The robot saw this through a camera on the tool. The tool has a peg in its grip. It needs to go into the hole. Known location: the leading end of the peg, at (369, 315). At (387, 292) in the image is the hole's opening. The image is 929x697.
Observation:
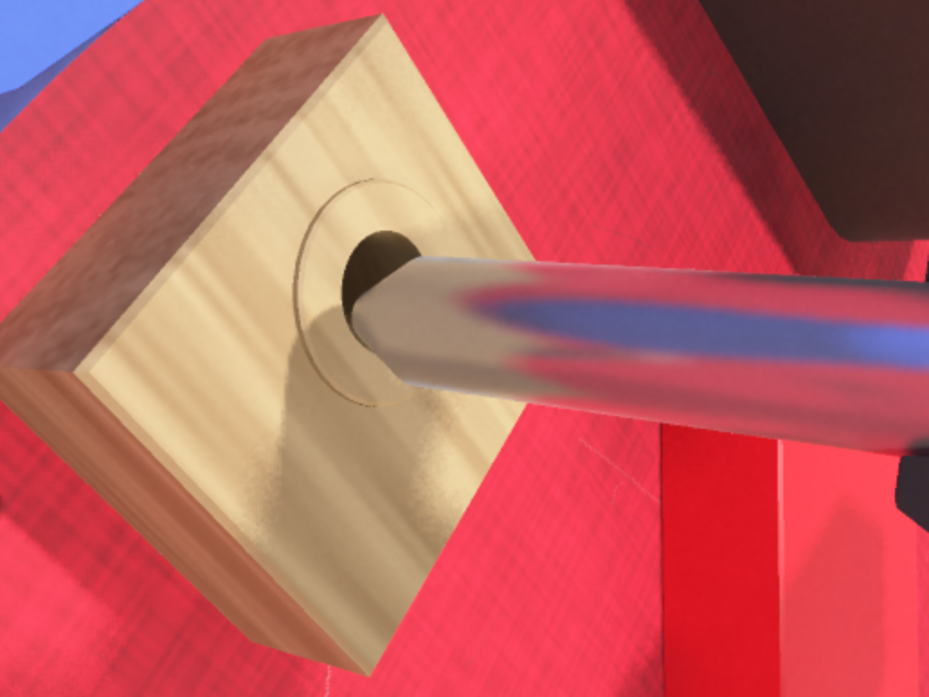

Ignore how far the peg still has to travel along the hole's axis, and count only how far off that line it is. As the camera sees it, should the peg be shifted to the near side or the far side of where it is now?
the far side
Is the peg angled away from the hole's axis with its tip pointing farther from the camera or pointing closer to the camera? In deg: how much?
2 deg closer
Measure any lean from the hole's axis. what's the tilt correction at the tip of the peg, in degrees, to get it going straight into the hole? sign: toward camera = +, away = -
-2°
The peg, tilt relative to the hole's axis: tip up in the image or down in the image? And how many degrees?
3 deg up
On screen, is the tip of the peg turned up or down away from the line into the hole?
up
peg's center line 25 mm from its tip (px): (573, 336)
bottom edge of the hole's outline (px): (387, 355)
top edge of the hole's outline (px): (388, 230)
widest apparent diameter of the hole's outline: 124 px
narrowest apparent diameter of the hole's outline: 88 px
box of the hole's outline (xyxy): [341, 230, 430, 354]
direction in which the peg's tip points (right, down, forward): [-0.78, -0.05, 0.63]
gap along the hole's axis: 3 mm
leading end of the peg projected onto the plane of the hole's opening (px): (349, 315)
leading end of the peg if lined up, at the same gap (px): (407, 292)
